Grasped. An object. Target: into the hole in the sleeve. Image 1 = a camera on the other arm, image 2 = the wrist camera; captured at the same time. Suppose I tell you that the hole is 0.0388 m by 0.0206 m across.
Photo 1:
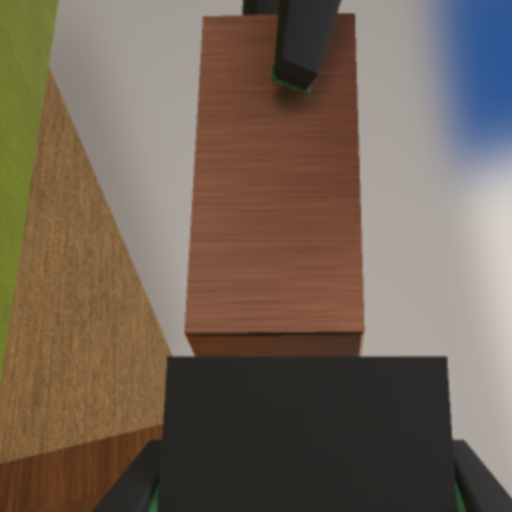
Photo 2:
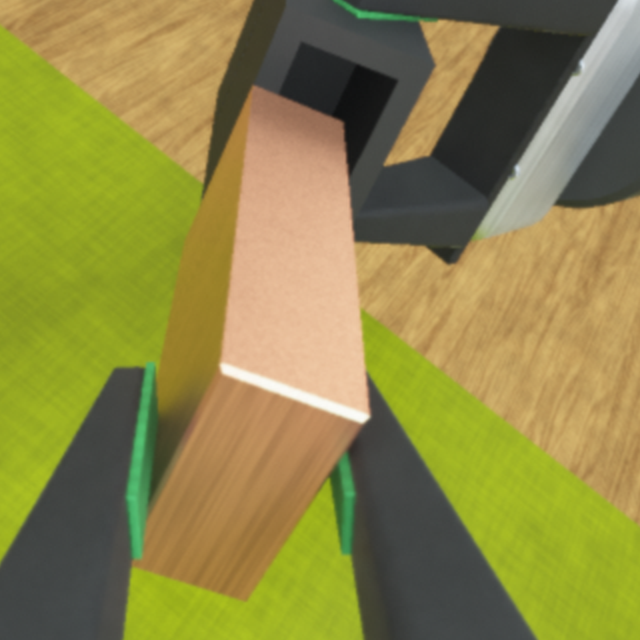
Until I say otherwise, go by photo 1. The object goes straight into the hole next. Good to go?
Not yet. Move the object 6.2 mm to the right and 8.3 mm nearer to the camera. Then guide it straight in.

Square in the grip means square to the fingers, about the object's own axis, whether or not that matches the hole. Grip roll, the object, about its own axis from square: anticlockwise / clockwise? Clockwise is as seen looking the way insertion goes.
Clockwise

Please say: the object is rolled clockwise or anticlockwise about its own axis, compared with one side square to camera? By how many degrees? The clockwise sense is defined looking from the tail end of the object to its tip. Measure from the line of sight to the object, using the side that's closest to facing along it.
Clockwise, 3.9°
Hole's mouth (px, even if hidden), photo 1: (307,385)
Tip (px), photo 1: (277,352)
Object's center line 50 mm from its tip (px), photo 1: (279,156)
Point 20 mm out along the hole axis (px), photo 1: (307,293)
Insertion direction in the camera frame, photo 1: [0.00, 0.96, -0.30]
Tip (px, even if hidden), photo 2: (260,182)
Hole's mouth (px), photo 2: (310,146)
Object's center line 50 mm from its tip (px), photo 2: (248,333)
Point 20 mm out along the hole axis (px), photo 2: (312,193)
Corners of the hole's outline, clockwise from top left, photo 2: (301,41), (399,80), (318,239), (229,207)
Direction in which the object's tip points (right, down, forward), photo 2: [0.05, -0.56, 0.83]
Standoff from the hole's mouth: 10.2 mm
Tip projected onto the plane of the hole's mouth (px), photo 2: (261,159)
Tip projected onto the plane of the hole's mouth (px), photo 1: (276,398)

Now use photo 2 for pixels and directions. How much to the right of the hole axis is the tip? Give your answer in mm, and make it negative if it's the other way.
-10.0

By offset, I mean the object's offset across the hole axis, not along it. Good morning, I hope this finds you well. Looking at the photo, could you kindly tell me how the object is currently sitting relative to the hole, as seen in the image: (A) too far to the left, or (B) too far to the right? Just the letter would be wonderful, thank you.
A
